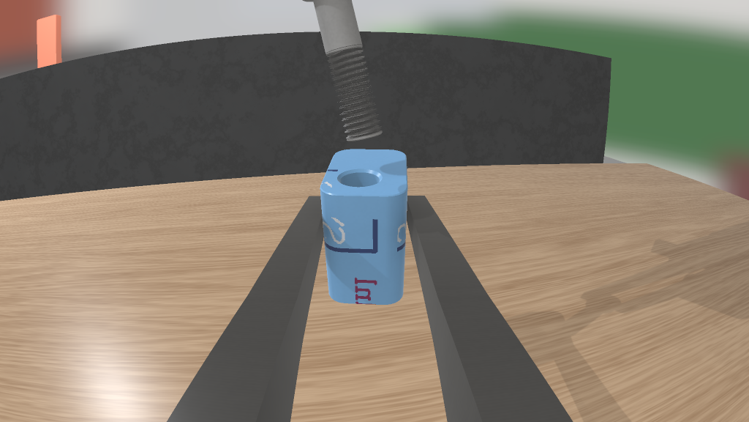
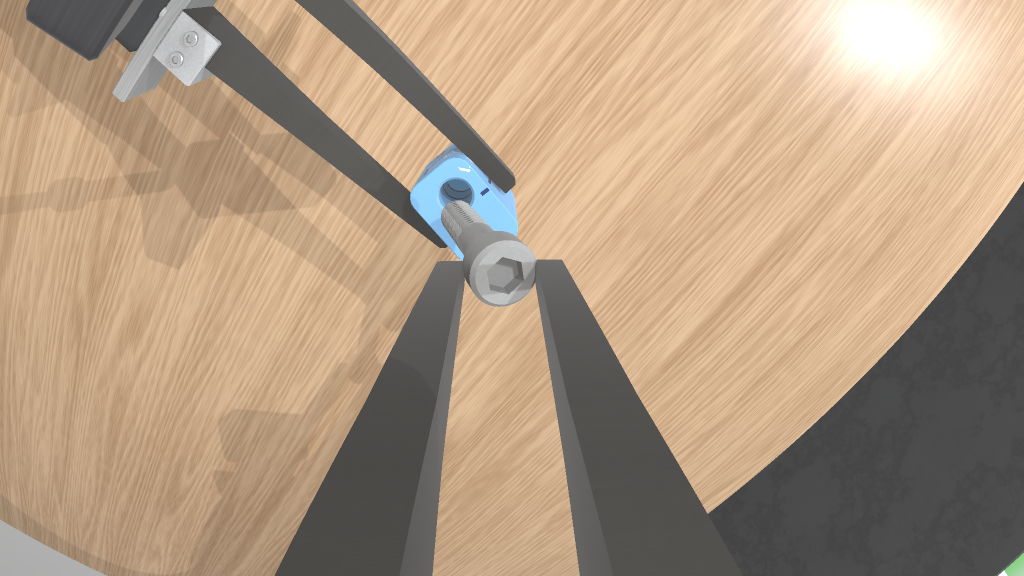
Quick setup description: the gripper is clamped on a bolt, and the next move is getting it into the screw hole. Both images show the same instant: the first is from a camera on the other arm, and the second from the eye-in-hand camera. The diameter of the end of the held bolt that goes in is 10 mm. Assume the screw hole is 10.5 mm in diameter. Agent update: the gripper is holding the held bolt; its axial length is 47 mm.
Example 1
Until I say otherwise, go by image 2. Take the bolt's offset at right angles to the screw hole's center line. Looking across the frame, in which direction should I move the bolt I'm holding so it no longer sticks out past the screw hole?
To the left.

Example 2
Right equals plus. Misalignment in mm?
1.9 mm

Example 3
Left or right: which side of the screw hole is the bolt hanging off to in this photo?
right

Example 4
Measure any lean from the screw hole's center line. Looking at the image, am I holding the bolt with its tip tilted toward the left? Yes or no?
Yes

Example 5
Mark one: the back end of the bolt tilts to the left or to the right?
right

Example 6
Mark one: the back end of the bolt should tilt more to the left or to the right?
left

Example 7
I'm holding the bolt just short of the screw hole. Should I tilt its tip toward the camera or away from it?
Toward the camera.

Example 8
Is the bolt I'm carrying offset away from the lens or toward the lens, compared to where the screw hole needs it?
It's offset away from the lens.

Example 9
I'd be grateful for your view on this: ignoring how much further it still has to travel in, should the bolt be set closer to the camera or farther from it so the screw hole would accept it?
closer
